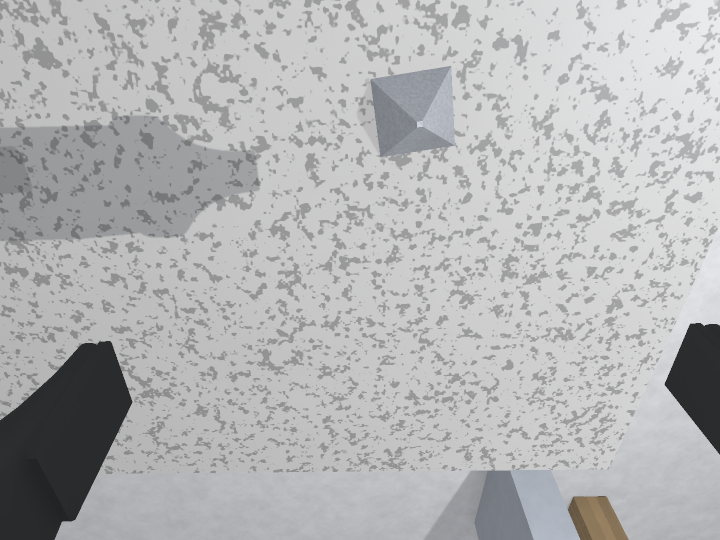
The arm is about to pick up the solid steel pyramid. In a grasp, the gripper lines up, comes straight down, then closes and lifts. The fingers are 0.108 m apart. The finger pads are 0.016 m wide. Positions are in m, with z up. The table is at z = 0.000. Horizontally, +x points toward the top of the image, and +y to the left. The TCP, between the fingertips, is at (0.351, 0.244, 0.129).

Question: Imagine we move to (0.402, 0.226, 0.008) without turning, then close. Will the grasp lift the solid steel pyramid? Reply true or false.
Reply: false

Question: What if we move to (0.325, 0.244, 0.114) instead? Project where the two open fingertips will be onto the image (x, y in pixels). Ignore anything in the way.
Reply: (173, 407) and (605, 392)

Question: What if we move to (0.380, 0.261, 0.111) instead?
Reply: (32, 197) and (585, 183)

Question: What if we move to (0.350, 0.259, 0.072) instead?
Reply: (146, 240) and (511, 230)
